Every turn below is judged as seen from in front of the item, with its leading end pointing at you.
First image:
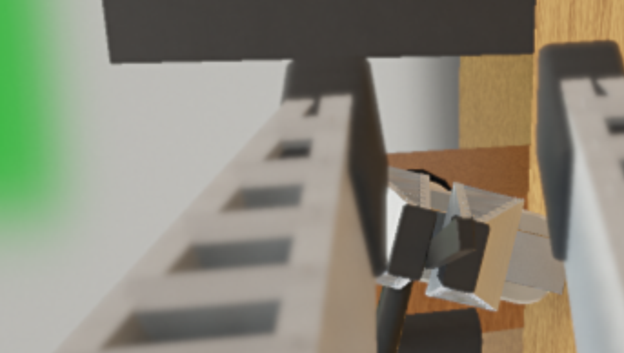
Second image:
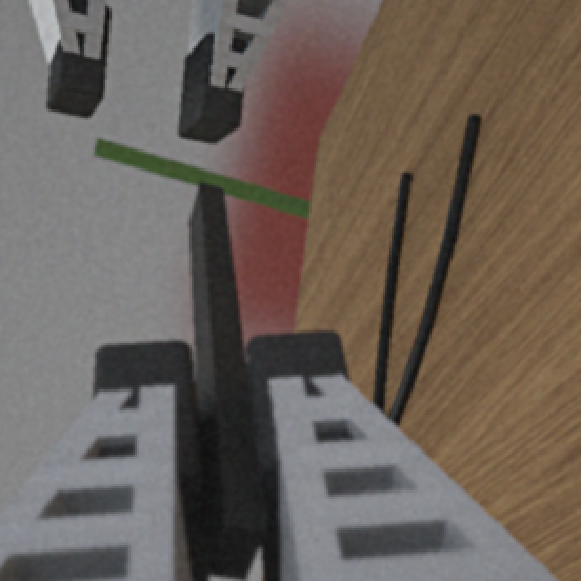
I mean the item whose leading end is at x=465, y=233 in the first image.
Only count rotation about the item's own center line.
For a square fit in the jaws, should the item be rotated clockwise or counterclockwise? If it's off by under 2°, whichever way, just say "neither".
Clockwise
